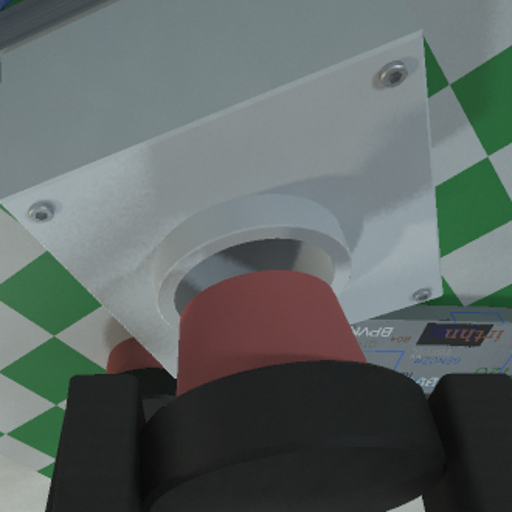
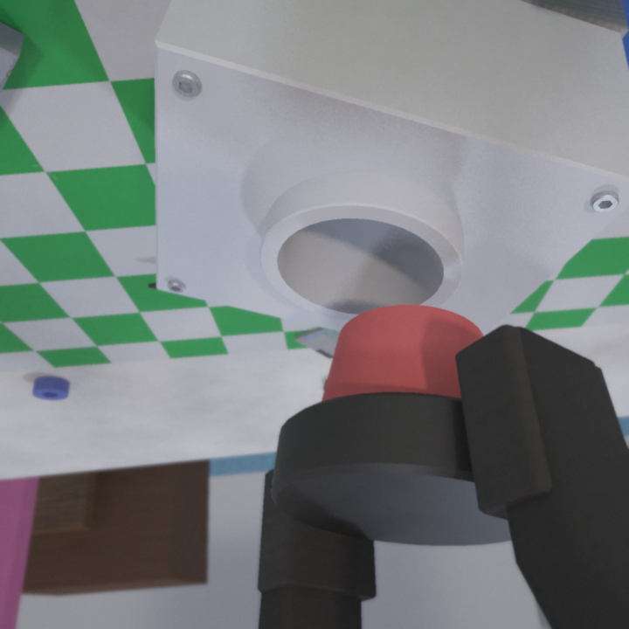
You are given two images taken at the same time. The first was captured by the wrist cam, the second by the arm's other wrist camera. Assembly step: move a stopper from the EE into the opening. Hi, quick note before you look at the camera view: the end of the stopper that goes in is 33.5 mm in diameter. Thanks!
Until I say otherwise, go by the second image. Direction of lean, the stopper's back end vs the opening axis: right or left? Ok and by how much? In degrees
1° right
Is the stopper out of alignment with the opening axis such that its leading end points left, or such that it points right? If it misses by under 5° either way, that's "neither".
neither
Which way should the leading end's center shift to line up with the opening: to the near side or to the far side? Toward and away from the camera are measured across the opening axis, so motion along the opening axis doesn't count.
Near side
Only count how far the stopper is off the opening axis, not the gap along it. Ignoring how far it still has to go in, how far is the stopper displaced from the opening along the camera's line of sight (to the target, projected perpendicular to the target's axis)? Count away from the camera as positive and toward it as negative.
+5 mm
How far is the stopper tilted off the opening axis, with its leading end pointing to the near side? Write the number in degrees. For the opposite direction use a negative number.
-2
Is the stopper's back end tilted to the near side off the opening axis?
Yes
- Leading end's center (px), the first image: (257, 316)
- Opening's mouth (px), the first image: (254, 290)
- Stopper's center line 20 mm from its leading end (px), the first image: (278, 418)
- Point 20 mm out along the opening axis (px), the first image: (276, 374)
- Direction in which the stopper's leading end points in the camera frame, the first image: [-0.10, -0.82, 0.57]
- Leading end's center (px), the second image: (410, 344)
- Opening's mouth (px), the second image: (359, 272)
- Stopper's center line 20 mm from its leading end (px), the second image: (408, 440)
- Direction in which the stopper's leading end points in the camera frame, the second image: [0.11, -0.84, 0.53]
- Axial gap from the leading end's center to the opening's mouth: 13 mm
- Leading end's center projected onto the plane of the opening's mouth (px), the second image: (413, 288)
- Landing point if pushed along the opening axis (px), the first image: (242, 258)
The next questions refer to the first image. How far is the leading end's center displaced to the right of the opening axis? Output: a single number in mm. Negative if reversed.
-1
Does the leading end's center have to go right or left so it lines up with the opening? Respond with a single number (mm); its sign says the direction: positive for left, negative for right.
-1
